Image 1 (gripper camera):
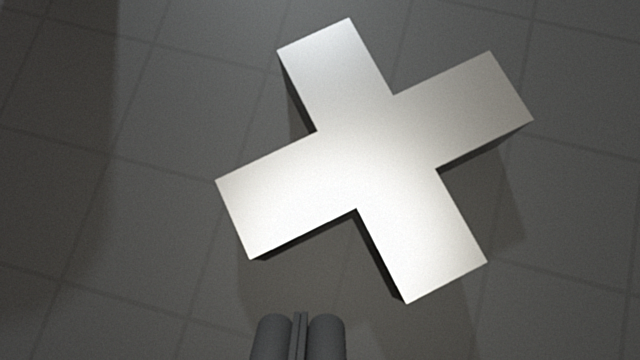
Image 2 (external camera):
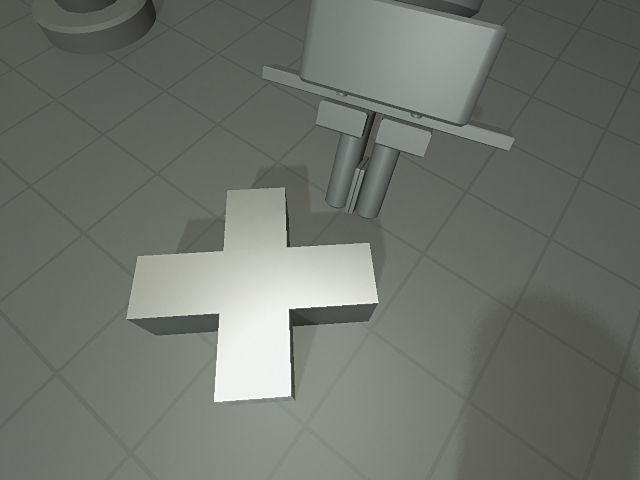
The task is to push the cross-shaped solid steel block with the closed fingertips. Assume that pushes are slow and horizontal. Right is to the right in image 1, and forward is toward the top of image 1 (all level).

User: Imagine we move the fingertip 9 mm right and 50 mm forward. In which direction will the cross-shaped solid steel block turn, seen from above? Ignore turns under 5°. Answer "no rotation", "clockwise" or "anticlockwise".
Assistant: clockwise

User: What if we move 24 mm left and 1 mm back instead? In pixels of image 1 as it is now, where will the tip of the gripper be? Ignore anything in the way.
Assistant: (232, 339)

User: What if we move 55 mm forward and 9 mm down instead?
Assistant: (304, 189)
